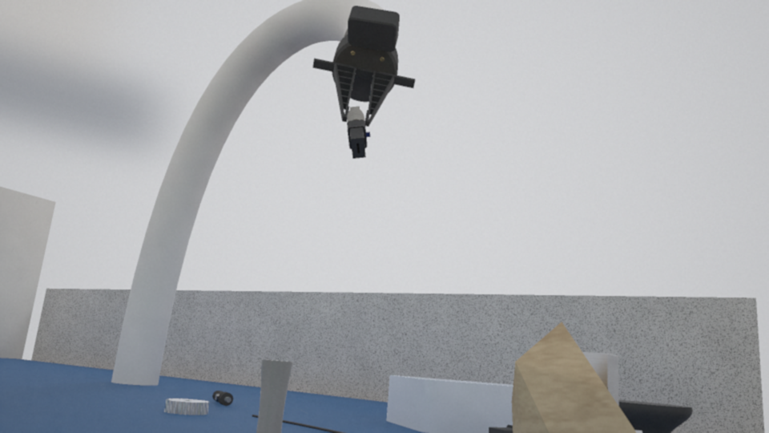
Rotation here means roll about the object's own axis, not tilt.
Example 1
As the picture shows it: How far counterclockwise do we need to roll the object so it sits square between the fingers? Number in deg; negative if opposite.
-16

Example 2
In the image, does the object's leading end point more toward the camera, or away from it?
toward

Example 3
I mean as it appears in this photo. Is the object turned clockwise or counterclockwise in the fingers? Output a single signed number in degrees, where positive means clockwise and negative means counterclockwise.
-16

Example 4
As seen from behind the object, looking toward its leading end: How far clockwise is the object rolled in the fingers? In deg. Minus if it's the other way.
16
